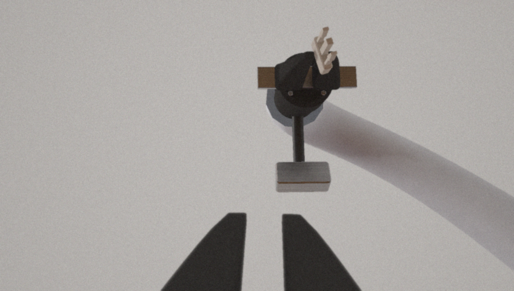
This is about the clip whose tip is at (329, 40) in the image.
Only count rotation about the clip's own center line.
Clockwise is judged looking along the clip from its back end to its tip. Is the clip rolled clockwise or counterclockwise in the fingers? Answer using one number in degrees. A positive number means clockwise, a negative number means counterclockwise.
15.8
